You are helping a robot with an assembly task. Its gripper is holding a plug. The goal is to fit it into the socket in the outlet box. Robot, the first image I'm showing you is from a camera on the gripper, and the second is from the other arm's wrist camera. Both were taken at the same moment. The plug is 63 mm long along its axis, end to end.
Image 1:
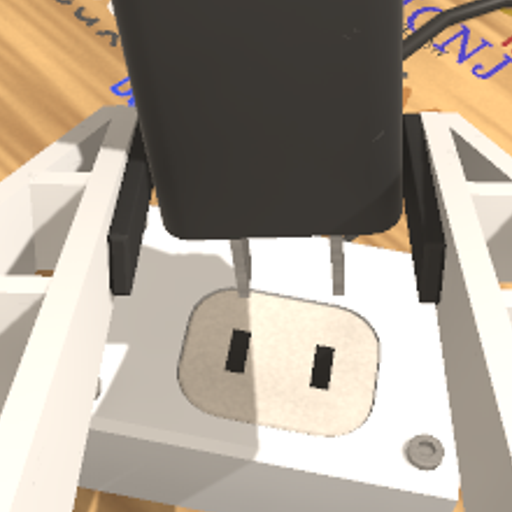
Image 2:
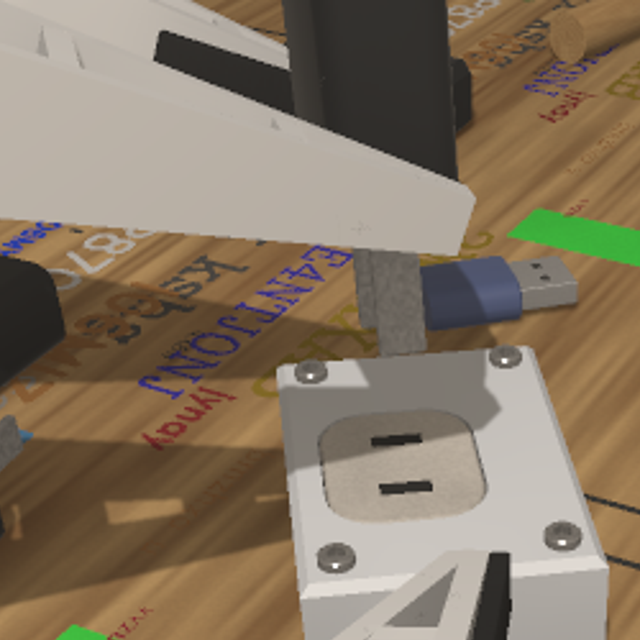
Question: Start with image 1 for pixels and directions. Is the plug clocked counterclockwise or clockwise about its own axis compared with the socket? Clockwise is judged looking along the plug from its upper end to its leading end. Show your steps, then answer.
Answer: Across its leading end, its midline runs from [240, 280] to [344, 277]
Matched to the socket, that would run from [240, 275] to [344, 283]
So it's rolled about 7° counterclockwise
=> Counterclockwise
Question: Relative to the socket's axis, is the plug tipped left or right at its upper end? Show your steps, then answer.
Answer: Leading end at [292, 279]
30 mm back along its center line: [274, 125]
If it were straight, that would be at [321, 127]
The difference has a component of 46.6 px left
At about 8.53 px/mm, that's 46.6 / 8.53 = 5.5 mm
Its upper end leans asin(5.5 / 30) = 11° that way, so its leading end points right
=> Left
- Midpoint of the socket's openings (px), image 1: [280, 359]
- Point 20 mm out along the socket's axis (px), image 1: [296, 279]
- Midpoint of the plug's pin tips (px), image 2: [392, 339]
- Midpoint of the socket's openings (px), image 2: [401, 463]
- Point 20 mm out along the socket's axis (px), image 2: [393, 340]
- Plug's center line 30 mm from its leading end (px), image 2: [370, 108]
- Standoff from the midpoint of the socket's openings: 19.9 mm
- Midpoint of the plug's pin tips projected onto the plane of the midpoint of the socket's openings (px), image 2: [400, 461]
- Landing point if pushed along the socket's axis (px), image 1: [276, 358]
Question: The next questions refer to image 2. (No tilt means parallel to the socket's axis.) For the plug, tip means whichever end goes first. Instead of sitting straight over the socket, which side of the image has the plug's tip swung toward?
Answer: Right
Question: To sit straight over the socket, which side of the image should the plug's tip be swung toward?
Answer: Left
